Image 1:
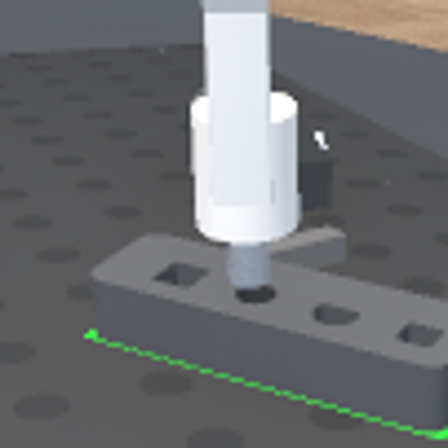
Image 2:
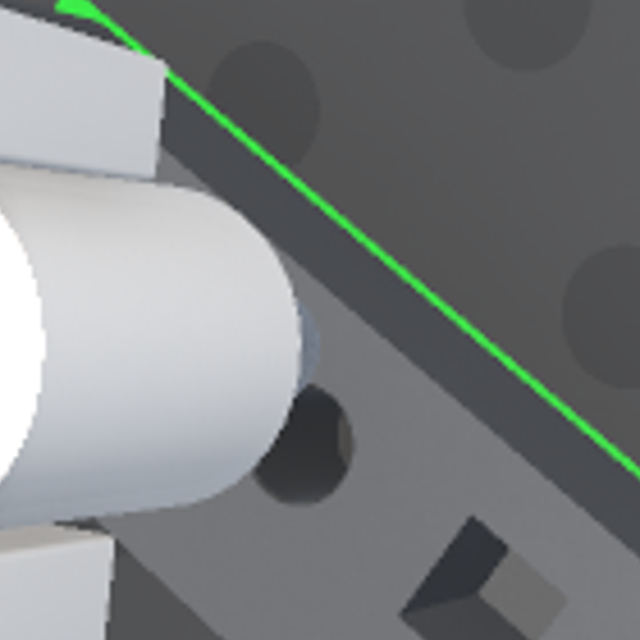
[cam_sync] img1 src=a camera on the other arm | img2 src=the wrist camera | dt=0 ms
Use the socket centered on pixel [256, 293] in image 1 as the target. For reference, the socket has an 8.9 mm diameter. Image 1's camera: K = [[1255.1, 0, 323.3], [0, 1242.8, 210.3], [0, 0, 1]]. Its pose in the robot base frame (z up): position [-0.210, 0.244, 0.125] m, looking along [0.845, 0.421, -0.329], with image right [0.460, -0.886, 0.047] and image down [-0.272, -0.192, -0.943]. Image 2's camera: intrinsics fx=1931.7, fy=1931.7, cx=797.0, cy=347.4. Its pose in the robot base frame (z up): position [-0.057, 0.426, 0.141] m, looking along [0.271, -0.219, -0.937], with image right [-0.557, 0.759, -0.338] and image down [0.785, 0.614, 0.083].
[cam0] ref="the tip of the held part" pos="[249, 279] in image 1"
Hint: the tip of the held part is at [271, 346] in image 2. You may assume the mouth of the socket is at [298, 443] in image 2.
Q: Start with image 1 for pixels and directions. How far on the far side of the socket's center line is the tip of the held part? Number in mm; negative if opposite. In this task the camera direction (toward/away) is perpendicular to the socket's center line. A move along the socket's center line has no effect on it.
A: -8
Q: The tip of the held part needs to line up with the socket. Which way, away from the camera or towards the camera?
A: Away
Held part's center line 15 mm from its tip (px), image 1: [247, 215]
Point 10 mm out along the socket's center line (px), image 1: [255, 253]
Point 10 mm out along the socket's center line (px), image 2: [223, 450]
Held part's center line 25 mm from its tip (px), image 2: [45, 346]
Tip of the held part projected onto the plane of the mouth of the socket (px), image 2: [325, 346]
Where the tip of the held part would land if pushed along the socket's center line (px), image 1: [250, 310]
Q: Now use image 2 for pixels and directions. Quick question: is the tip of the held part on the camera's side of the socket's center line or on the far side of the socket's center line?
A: Camera's side
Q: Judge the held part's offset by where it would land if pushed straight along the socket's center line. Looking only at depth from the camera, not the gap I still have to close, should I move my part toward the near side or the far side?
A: Toward the far side.
